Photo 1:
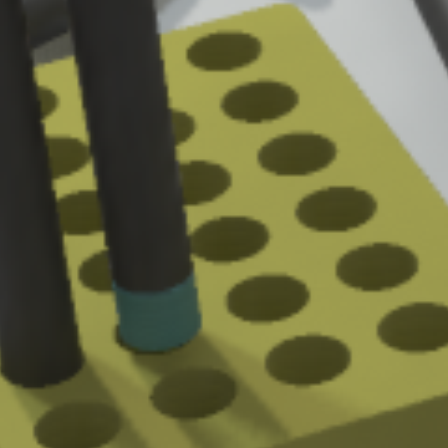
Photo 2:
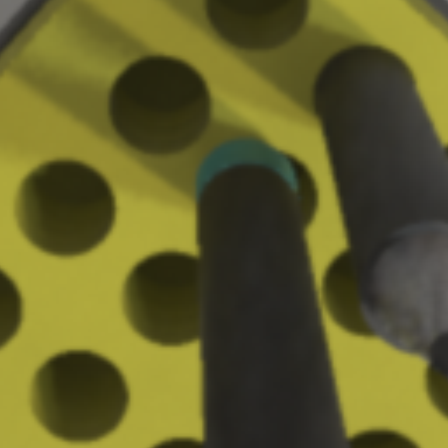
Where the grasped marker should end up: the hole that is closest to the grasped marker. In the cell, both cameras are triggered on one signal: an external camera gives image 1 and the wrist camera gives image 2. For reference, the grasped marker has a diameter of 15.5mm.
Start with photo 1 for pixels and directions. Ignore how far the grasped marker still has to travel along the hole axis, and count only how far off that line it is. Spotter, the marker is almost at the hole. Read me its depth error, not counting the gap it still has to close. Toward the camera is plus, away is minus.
+5 mm

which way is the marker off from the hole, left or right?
right
